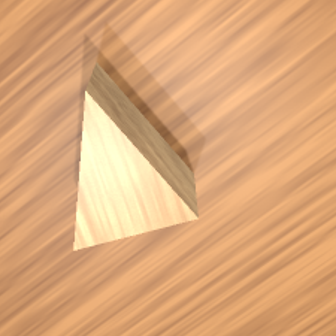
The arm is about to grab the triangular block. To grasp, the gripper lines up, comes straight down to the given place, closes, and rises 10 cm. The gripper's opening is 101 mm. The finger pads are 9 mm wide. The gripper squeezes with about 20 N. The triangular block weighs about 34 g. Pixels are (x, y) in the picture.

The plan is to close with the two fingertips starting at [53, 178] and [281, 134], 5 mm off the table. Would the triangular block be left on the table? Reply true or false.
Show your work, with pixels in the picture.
Way in: clear.
The fingers overlap it by 31 mm from their tips.
Width at the pads: 45 mm
Once gripped, the pads press on it head-on.
Weight: about 34 g
Center of mass: [122, 166], 6 mm horizontally from the middle of where it's gripped
The pads can hold that.
Answer: false
